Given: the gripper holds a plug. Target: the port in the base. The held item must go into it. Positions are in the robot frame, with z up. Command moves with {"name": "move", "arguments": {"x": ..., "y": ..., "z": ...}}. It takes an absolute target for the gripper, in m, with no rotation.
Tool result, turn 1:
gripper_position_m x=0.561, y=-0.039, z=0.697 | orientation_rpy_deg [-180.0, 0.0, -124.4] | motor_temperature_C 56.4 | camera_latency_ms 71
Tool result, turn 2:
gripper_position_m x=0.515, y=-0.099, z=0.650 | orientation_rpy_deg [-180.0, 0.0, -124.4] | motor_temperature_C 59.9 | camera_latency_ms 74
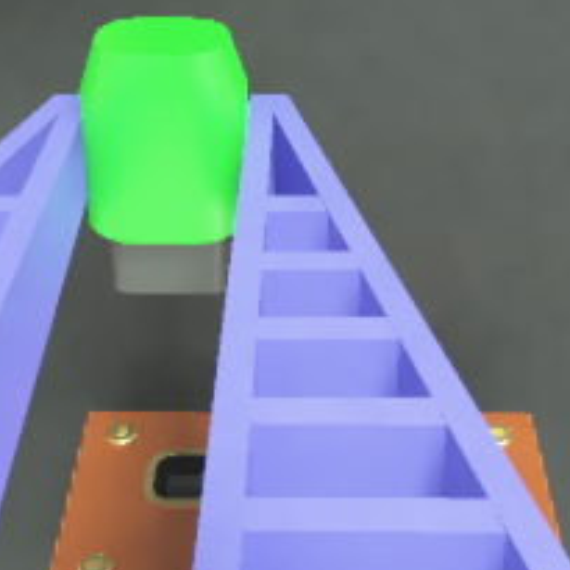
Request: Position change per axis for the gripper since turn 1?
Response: x=-0.046, y=-0.060, z=-0.047
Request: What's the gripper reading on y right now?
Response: -0.099 m
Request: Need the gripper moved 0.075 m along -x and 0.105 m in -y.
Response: {"name": "move", "arguments": {"x": 0.440, "y": -0.204, "z": 0.650}}
